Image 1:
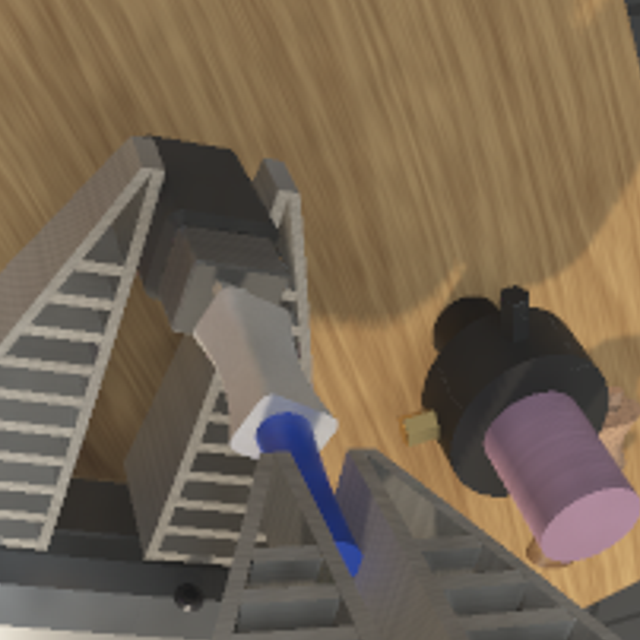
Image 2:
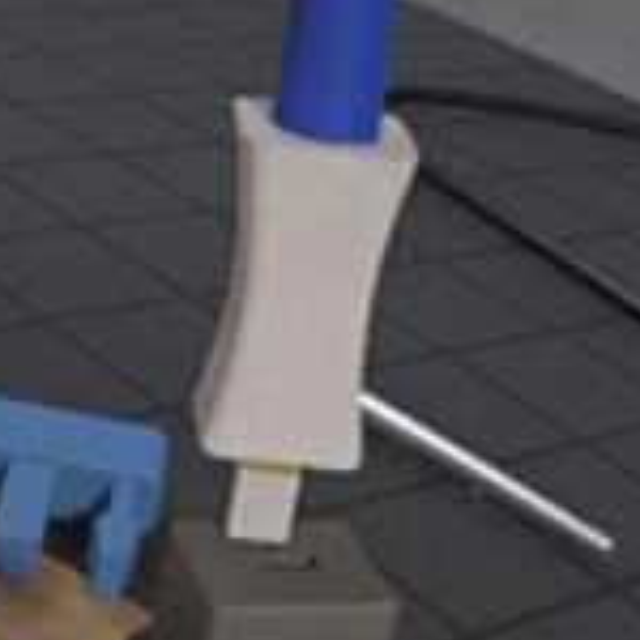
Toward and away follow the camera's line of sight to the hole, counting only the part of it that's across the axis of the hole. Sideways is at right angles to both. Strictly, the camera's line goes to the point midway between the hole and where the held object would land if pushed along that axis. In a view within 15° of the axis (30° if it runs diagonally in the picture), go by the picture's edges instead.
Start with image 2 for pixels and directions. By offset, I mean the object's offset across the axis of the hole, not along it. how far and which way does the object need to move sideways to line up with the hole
2 mm right
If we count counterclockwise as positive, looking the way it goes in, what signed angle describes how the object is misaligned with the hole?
-14°
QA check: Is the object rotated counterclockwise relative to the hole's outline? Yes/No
No
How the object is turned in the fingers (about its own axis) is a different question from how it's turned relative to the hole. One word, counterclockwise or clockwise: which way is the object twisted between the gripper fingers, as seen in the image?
clockwise
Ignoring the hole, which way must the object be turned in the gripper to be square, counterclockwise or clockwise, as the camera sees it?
It must be turned counterclockwise in the gripper.
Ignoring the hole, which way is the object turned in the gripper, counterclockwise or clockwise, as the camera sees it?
It's turned clockwise in the gripper.
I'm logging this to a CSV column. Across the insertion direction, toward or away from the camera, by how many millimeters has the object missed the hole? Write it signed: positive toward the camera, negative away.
-2
